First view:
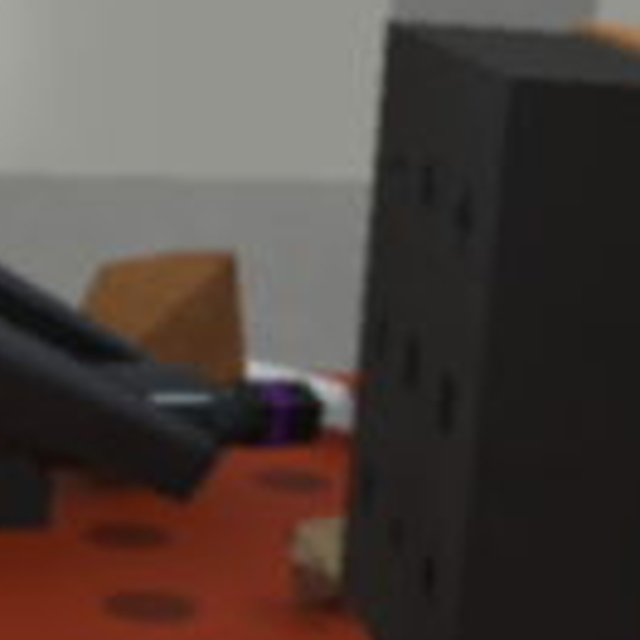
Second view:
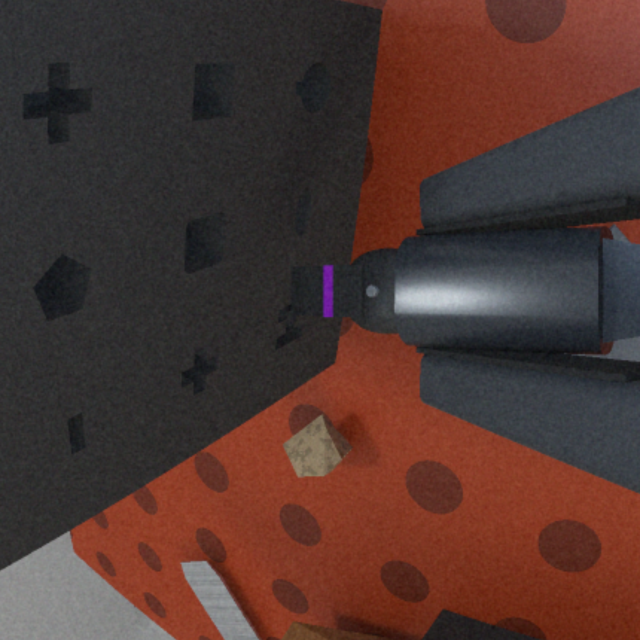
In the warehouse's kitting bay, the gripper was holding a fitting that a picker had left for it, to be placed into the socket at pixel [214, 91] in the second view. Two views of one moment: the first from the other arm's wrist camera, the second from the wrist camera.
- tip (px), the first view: (310, 413)
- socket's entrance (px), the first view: (446, 407)
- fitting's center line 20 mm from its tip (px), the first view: (189, 415)
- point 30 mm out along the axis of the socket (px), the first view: (225, 399)
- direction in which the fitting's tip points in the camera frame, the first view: [0.88, -0.01, 0.48]
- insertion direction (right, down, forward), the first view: [0.99, 0.04, 0.15]
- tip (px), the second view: (305, 291)
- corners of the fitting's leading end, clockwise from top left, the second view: (289, 266), (319, 268), (319, 313), (289, 315)
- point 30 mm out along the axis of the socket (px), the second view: (405, 126)
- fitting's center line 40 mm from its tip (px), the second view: (561, 290)
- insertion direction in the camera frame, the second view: [-0.78, -0.31, 0.55]
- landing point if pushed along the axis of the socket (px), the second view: (241, 265)
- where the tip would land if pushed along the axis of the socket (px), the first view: (398, 416)

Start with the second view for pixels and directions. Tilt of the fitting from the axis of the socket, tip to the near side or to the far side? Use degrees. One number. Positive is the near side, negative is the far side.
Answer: -9

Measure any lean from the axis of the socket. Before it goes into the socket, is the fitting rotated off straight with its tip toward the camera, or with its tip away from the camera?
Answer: It's rotated with its tip away from the camera.

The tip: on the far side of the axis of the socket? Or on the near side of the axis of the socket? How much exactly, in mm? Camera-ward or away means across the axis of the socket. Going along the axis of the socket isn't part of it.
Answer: far side, 18.2 mm

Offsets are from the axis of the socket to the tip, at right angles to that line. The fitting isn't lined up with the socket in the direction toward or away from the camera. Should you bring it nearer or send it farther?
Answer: Nearer

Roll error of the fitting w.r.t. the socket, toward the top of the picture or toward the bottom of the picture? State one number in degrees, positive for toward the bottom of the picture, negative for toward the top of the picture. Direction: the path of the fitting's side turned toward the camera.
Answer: -16

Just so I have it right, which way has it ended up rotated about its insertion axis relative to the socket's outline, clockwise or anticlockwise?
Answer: Clockwise

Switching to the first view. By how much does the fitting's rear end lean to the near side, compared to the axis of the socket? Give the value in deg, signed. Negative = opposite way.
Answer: 20
